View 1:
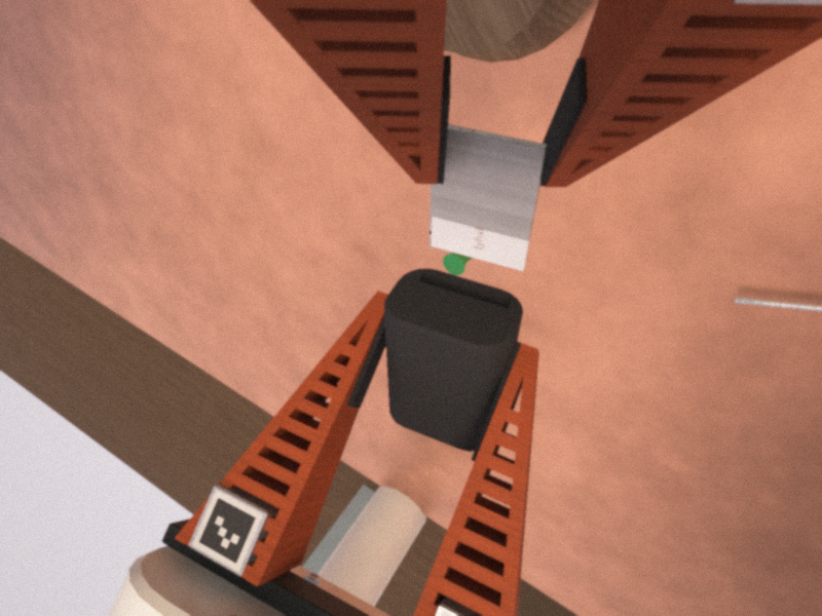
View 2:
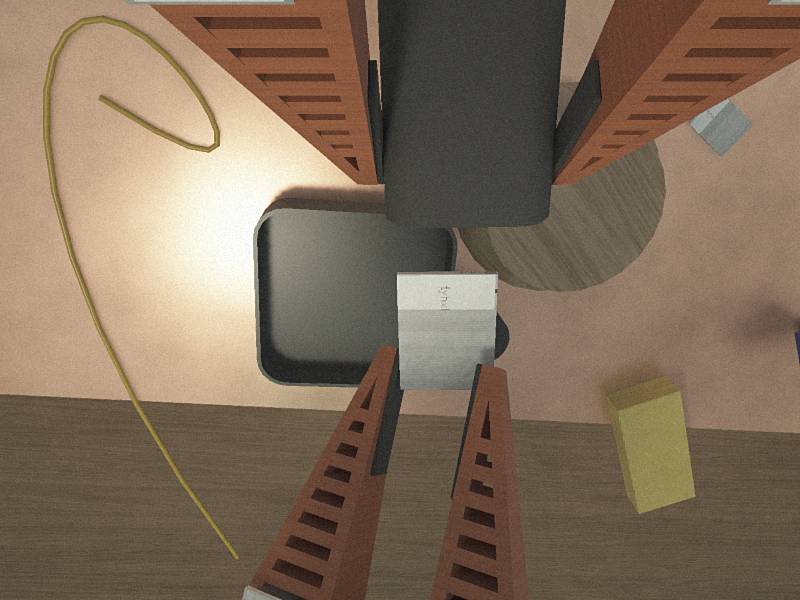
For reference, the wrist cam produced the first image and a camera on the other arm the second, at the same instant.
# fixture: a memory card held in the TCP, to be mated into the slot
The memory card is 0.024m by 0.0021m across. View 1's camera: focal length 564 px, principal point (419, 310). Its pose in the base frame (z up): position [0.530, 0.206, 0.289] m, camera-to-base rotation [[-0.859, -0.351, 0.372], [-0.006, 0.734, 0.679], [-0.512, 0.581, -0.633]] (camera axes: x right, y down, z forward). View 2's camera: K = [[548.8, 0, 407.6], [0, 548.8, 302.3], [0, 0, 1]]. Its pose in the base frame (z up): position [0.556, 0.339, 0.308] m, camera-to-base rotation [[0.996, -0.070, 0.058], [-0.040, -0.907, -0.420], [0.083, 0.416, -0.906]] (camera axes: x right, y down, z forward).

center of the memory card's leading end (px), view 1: (476, 256)
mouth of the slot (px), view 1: (464, 290)
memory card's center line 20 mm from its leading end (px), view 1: (483, 185)
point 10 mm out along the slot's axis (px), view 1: (467, 261)
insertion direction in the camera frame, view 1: [-0.01, 0.71, 0.71]
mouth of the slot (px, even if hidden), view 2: (460, 208)
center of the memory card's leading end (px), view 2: (447, 272)
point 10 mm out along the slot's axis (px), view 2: (459, 249)
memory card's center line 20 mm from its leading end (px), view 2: (446, 347)
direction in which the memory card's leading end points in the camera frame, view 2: [-0.02, -0.92, -0.39]
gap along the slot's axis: 15 mm
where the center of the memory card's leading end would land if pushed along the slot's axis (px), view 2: (447, 211)
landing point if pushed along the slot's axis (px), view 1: (471, 300)
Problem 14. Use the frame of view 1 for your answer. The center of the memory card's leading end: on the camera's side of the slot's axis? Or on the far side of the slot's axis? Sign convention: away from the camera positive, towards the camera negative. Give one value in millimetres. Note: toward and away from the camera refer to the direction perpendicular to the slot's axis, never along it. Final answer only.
-4
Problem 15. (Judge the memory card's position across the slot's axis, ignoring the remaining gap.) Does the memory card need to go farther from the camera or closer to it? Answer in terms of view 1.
Farther from the camera, by 4 mm.
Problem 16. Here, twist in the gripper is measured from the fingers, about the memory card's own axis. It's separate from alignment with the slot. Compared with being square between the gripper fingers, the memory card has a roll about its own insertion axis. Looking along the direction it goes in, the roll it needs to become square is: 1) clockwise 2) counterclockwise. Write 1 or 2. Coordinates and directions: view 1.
2
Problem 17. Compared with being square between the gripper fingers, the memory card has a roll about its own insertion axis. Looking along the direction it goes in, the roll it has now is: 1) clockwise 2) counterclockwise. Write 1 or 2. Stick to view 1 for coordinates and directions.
1
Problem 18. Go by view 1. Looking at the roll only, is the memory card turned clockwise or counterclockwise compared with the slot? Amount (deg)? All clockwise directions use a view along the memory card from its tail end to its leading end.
1° counterclockwise
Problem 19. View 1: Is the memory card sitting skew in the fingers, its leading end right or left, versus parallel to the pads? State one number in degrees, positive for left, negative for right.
0
